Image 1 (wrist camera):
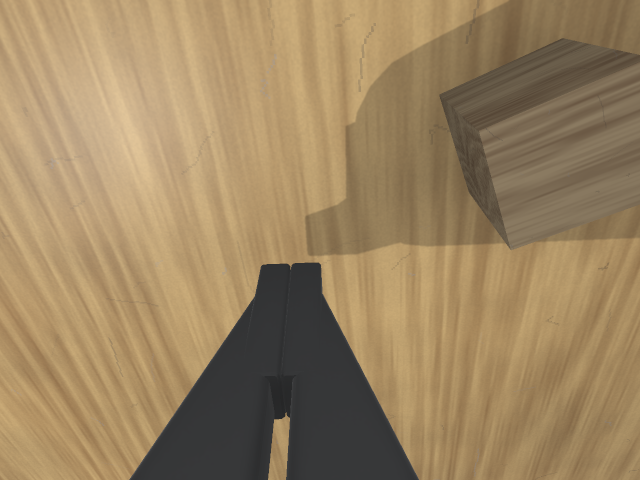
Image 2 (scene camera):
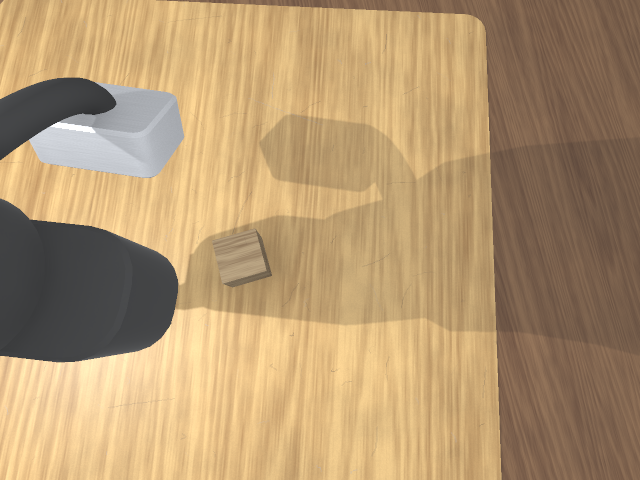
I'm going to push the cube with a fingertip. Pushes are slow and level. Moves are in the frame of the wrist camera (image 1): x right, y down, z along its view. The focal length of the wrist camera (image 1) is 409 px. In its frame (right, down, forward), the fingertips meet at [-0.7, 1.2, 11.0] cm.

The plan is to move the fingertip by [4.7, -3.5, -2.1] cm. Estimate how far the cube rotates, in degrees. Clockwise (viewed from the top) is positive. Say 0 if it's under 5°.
25

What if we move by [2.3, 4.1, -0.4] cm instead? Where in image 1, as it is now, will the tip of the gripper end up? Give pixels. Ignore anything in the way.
[379, 442]
